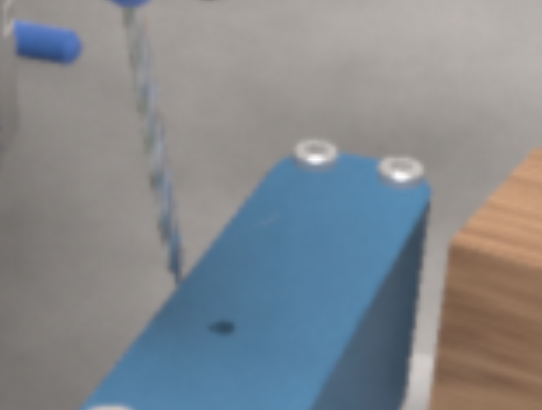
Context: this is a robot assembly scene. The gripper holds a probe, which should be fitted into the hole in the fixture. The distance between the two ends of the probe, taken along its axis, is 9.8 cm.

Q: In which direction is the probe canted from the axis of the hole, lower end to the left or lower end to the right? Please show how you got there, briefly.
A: Lower end at (177, 284)
30 mm back along its center line: (141, 54)
If it were straight, that would be at (181, 38)
The difference has a component of 38.9 px to the left
At about 9.48 px/mm, that's 38.9 / 9.48 = 4.1 mm
Its top leans asin(4.1 / 30) = 8° that way, so its lower end points to the right
=> Right

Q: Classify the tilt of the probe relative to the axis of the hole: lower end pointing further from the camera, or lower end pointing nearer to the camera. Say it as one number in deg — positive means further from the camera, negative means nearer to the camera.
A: 8
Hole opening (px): (222, 326)
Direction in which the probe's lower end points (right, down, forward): [0.05, 0.71, 0.70]
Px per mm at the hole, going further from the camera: 4.2
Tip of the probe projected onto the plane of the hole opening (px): (177, 331)
